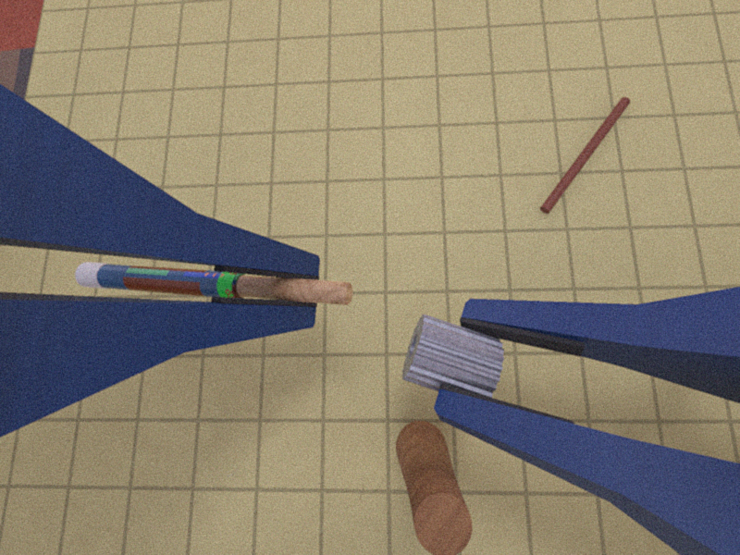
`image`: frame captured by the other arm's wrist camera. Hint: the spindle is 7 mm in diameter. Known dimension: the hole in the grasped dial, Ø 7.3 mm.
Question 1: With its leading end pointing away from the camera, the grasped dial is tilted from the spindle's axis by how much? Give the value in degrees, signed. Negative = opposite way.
-17
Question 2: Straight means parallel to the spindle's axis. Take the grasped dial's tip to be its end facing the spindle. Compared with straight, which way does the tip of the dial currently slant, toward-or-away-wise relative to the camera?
Toward the camera
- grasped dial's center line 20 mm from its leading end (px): (477, 368)
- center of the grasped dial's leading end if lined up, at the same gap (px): (413, 298)
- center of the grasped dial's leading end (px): (412, 346)
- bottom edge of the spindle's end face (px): (348, 303)
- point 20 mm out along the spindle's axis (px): (415, 298)
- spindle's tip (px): (349, 293)
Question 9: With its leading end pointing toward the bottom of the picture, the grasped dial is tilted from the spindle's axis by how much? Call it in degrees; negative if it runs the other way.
-13
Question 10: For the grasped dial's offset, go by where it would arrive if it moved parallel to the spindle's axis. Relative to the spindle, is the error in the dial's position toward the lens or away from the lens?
Away from the lens
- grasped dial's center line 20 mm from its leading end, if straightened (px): (483, 353)
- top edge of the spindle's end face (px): (350, 284)
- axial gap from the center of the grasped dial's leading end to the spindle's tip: 1.93 cm
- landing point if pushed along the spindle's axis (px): (351, 339)
